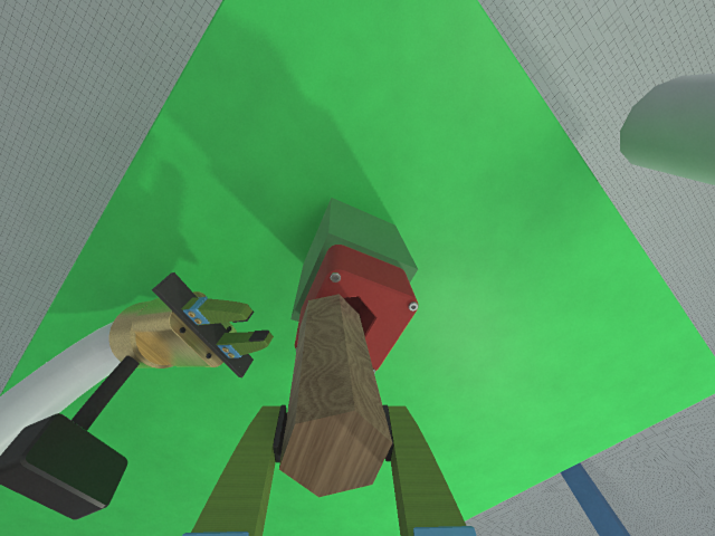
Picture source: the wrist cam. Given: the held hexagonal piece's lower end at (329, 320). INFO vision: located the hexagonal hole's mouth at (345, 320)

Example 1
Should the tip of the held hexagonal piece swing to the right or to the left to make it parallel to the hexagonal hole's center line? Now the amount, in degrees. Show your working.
Tip at (329, 320)
50 mm back along its center line: (331, 368)
If it were straight, that would be at (327, 382)
The difference has a component of 4.9 px to the right
At about 2.03 px/mm, that's 4.9 / 2.03 = 2.4 mm
Its rear end leans asin(2.4 / 50) = 3° that way, so its tip points to the left
So: 3° right
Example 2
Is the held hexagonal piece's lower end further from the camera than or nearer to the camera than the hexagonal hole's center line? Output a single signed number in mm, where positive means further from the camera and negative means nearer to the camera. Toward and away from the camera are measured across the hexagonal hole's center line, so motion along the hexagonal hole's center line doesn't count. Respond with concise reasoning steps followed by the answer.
Tip at (329, 320), hexagonal hole at (345, 320)
Gap along the axis ≈ 7.5 mm
Pushed straight in, it lands at (329, 314)
Its miss has a component of 7.0 px nearer to the camera
Scale that way ≈ 1.2 px/mm
Offset = 7.0 / 1.2 = 5.8 mm
So: -5.8
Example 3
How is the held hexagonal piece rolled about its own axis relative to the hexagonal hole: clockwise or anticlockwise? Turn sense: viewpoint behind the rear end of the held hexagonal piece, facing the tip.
anticlockwise
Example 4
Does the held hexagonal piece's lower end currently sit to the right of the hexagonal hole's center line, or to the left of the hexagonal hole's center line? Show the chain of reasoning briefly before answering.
Tip at (329, 320), hexagonal hole at (345, 320)
Gap along the axis ≈ 7.5 mm
Pushed straight in, it lands at (329, 314)
Its miss has a component of 15.7 px to the left
Scale that way ≈ 1.48 px/mm
Offset = 15.7 / 1.48 = 10.6 mm
So: left
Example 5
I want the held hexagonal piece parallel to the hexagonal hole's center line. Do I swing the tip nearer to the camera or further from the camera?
nearer
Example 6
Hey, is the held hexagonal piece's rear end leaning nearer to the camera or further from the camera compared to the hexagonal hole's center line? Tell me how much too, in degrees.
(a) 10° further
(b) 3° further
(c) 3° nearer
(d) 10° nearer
d
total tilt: 10°
